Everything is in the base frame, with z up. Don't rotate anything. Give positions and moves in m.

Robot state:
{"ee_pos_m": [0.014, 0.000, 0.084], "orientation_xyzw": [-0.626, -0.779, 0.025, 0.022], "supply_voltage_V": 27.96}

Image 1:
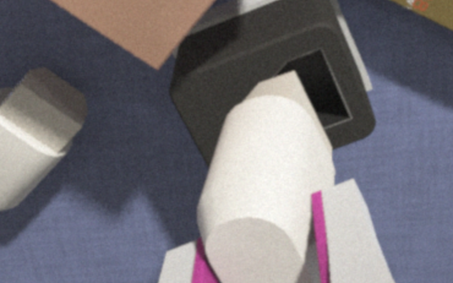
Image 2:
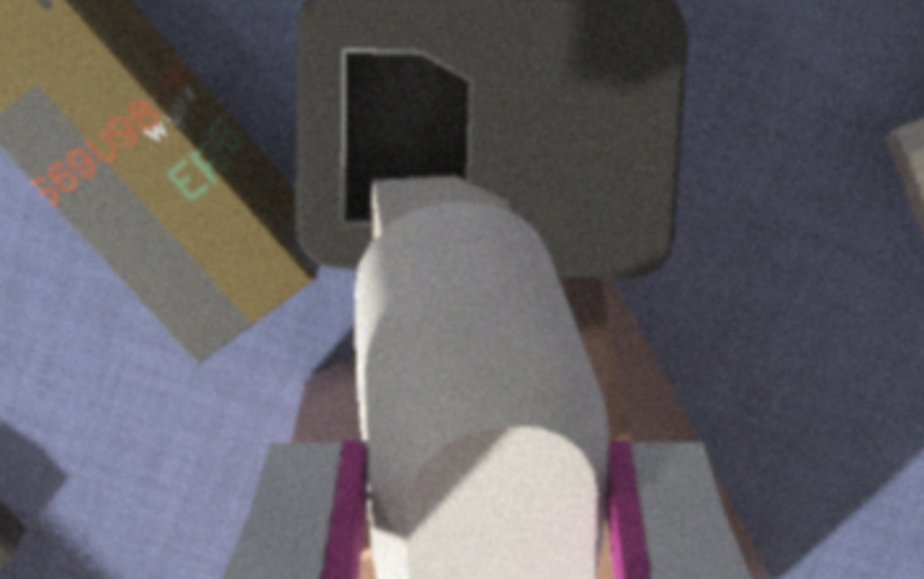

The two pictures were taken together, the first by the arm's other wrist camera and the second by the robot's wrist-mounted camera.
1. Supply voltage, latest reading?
27.96 V
